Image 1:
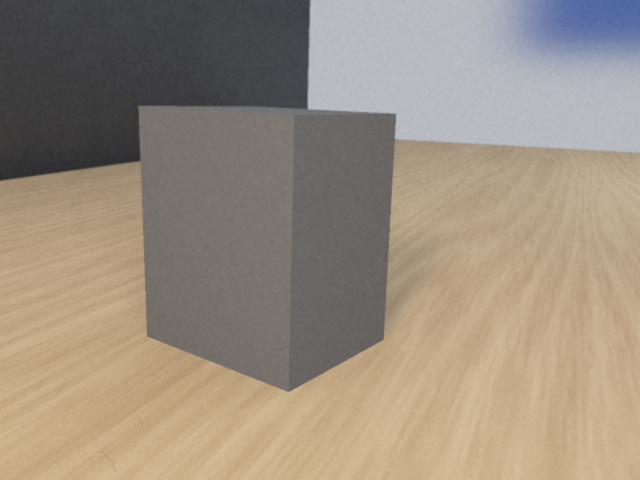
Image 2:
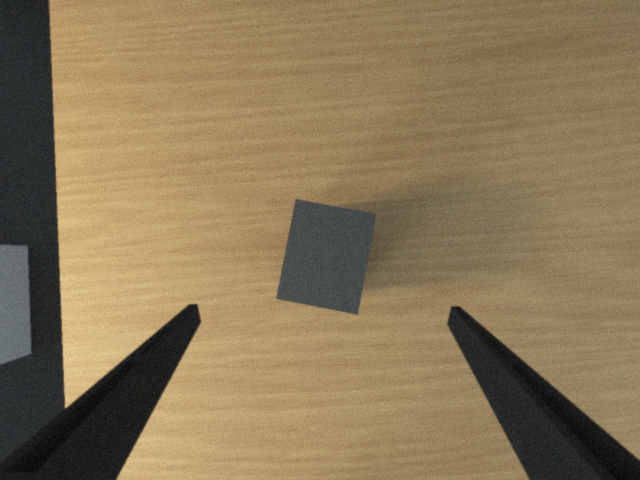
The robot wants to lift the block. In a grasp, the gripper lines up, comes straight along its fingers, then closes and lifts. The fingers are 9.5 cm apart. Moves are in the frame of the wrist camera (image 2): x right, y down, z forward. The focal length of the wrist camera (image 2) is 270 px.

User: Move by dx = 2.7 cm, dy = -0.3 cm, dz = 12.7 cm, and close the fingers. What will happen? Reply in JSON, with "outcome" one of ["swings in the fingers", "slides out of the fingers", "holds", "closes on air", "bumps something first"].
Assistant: {"outcome": "bumps something first"}

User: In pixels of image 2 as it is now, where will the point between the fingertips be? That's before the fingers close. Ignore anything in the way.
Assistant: [353, 270]

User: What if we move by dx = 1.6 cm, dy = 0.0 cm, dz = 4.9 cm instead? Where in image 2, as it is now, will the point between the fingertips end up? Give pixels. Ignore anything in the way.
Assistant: [350, 290]

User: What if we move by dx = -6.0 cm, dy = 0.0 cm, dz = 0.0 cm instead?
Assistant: [166, 314]
